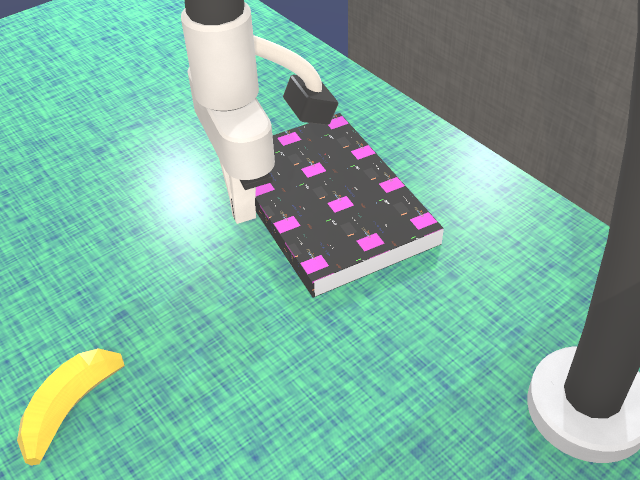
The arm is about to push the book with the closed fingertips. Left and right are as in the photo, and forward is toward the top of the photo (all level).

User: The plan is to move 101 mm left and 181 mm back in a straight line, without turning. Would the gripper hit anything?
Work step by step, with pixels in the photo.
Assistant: Path of the gripper's tip: (244, 216) to (96, 384)
Height above the table: 16 mm to 16 mm
After 175 mm, a finger hits the banana at (112, 359).
Answer: Yes
